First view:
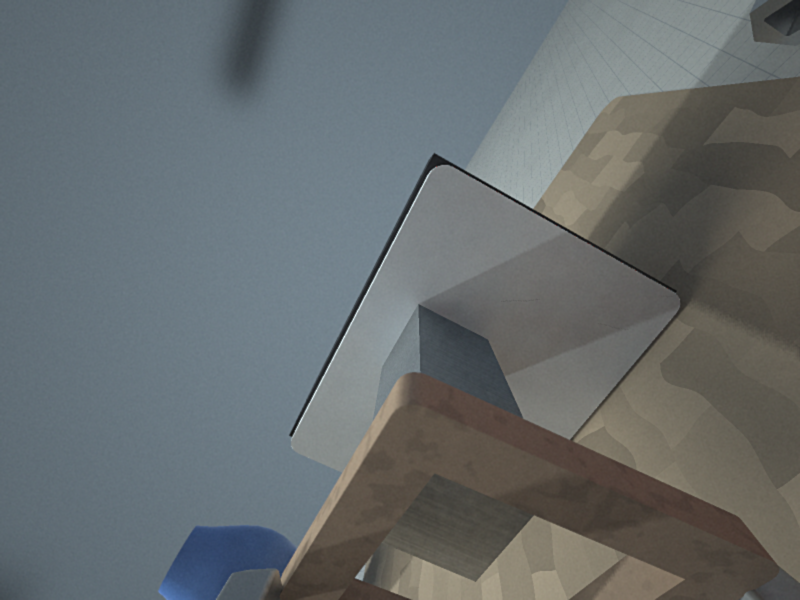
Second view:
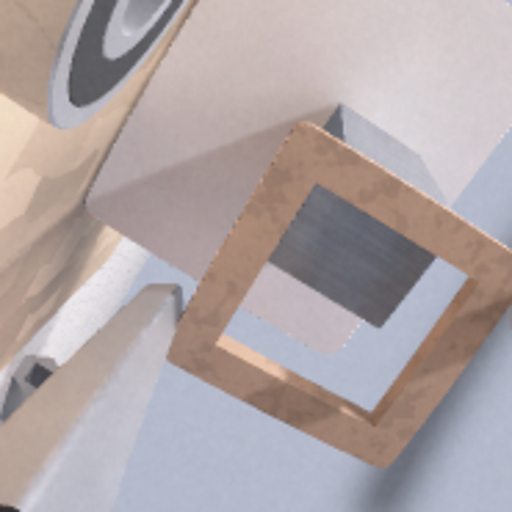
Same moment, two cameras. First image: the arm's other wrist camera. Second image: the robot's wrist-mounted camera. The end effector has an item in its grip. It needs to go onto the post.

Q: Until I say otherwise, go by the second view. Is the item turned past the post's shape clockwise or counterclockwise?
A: counterclockwise

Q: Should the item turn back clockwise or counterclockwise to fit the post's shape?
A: clockwise

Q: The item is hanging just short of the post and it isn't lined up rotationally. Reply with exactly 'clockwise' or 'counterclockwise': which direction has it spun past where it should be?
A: counterclockwise

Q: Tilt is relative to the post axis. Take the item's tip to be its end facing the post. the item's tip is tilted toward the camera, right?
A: no

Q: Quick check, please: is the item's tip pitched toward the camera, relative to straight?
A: No

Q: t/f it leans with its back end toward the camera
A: true

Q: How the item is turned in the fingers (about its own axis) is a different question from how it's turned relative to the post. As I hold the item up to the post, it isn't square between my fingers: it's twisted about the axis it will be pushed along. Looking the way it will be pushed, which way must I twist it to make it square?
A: Counterclockwise

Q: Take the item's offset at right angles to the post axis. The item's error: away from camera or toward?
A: Away from the camera.

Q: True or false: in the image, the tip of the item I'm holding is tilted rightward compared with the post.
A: False

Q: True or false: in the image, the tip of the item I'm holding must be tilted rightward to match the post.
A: True

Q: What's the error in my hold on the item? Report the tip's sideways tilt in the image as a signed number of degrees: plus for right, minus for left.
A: -4°

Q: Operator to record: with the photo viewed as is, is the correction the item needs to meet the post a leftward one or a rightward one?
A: Rightward

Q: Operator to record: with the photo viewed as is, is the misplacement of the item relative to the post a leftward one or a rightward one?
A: Leftward

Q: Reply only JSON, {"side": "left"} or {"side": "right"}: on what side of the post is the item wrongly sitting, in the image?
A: {"side": "left"}
